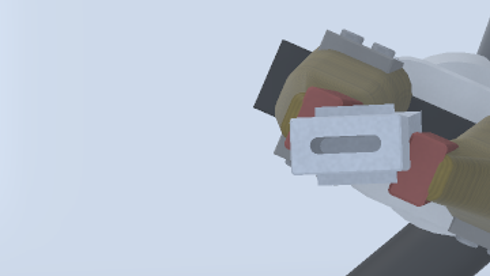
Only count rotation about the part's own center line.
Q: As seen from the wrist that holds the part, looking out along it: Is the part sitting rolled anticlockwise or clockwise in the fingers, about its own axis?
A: Clockwise
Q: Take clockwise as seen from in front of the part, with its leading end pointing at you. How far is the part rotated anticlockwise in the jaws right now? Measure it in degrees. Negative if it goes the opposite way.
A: 26
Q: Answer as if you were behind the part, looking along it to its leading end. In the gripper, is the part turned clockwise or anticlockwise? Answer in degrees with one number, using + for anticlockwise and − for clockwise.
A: -26
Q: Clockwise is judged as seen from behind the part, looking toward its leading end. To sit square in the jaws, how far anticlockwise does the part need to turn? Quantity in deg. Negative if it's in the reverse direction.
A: 26
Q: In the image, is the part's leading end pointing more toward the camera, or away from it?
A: Toward
